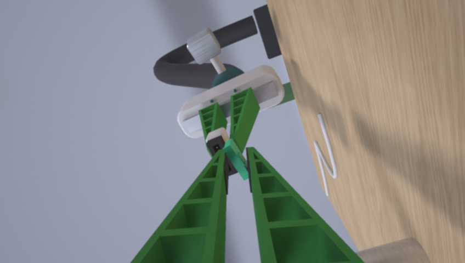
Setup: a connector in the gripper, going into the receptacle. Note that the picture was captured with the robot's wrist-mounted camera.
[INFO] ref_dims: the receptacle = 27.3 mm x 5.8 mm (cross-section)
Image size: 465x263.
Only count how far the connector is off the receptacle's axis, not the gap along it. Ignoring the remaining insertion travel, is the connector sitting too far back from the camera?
No.

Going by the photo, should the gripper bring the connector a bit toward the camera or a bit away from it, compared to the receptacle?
A bit away from the camera, 15.7 mm.

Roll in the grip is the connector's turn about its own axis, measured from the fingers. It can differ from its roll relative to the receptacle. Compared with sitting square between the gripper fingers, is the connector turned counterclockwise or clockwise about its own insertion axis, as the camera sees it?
Counterclockwise

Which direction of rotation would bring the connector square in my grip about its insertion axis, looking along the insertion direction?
Clockwise

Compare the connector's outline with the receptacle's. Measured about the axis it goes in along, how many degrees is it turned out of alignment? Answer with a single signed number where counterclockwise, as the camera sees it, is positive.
+6.9 degrees

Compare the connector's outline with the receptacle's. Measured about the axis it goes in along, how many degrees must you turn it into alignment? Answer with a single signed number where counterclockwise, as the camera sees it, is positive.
-6.9 degrees

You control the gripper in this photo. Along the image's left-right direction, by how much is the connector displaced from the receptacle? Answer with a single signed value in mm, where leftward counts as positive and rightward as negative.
-11.9 mm
